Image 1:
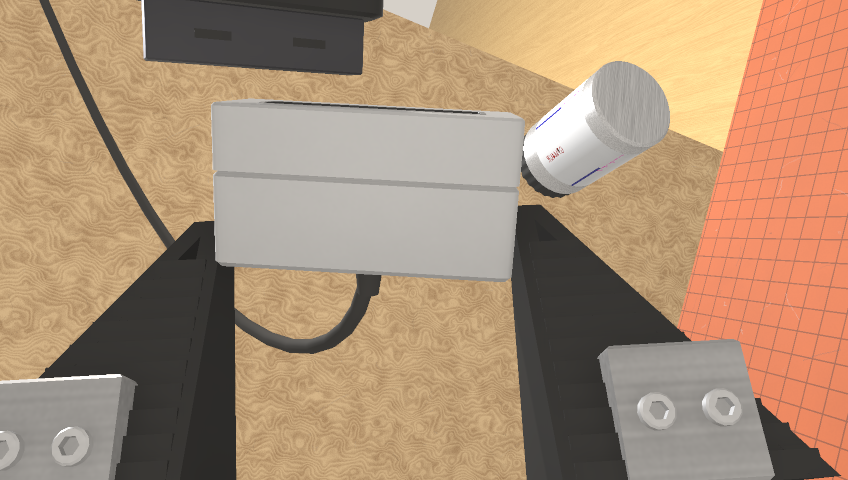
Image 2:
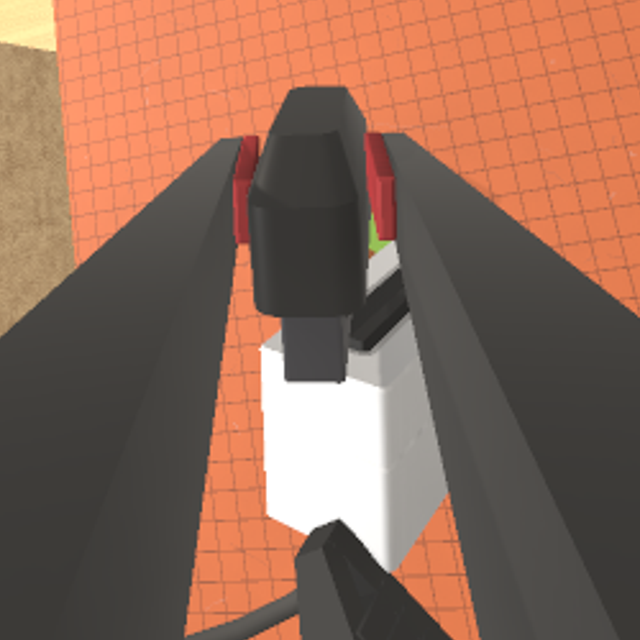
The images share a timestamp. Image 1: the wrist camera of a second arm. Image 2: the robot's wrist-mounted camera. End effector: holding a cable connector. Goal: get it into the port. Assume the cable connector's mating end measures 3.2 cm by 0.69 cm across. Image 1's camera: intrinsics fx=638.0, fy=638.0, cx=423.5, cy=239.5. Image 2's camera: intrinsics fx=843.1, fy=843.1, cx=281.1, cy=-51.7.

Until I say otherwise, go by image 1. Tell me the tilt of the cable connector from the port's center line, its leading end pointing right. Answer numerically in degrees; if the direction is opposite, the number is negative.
0
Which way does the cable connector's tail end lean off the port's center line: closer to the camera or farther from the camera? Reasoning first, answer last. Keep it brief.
If it were straight, the cable connector would be seen about 90° from end-on
It's seen about 92° from end-on
Its tail end leans 92 - 90 = 2° farther from the camera, so its leading end points closer to the camera
=> Farther
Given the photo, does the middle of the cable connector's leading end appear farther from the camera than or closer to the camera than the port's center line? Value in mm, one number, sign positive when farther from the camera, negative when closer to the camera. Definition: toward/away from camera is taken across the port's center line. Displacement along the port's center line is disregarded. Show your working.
Image 1: leading end at (258, 68), port at (373, 107)
Image 2: leading end at (325, 313), port at (398, 293)
Let g be the gap along the axis, d the offset away from image 1's camera, and s the offset to the right in image 1
s ≈ -17.6 mm
In image 1 it looks 5.1 mm out along the axis: 1.0 g + 0.05 d = 5.1
In image 2 it looks -9.5 mm across the axis (right is positive): -0.96 d + 0.29 s = -9.5
Solving: g = 4.9 mm, d = 4.6 mm
=> 4.6
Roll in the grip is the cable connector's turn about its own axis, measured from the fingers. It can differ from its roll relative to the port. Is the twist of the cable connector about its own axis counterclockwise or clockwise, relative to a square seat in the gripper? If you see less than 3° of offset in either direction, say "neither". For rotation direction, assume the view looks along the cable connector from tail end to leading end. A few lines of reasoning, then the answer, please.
Across its leading end, its midline runs from (144, 59) to (356, 75)
Square in the fingers, that would run from (145, 59) to (352, 75)
So it's rolled about 6° clockwise
=> Clockwise
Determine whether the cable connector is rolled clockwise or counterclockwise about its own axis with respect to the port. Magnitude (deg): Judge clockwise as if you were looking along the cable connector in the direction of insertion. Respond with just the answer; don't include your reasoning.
Counterclockwise, 28°
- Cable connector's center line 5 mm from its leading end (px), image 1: (257, 34)
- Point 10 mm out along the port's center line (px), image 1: (376, 39)
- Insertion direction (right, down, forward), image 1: [-0.05, 0.97, 0.24]
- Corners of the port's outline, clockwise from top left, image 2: (317, 338), (423, 246), (466, 256), (367, 354)
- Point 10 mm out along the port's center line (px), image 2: (396, 227)
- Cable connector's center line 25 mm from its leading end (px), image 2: (312, 123)
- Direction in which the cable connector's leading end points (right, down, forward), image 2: [0.07, 1.00, 0.05]
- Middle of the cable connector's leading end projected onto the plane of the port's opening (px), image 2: (326, 350)
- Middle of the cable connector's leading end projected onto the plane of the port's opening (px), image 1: (258, 101)
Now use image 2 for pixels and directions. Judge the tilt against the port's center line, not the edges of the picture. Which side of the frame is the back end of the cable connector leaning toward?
Left
